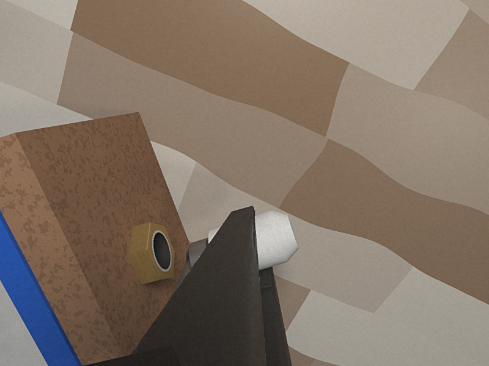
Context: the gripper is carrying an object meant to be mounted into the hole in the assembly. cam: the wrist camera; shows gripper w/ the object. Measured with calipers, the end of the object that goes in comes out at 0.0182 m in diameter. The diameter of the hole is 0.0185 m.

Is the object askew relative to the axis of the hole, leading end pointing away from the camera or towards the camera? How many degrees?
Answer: 1° away

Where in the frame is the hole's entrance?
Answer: (162,250)

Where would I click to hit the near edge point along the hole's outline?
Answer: (154,252)

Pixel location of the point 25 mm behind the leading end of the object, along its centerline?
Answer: (240,247)

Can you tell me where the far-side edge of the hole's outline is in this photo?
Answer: (169,249)

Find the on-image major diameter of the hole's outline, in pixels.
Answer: 38

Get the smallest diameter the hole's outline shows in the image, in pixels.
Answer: 16

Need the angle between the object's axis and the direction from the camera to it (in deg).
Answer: 69

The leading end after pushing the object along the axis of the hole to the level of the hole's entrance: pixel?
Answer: (166,269)

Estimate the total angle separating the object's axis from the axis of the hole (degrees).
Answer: 3
